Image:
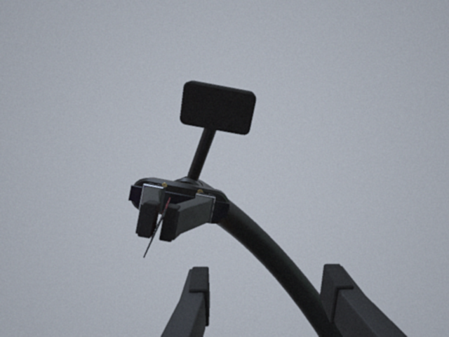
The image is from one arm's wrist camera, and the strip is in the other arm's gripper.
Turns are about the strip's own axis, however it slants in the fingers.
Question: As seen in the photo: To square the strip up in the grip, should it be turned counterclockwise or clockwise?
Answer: counterclockwise

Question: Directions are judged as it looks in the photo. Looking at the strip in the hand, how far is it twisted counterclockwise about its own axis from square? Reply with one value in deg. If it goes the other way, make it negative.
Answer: -15

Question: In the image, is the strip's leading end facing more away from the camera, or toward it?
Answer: toward

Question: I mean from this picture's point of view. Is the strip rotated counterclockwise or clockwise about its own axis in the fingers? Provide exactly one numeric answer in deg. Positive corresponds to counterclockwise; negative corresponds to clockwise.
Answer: -15
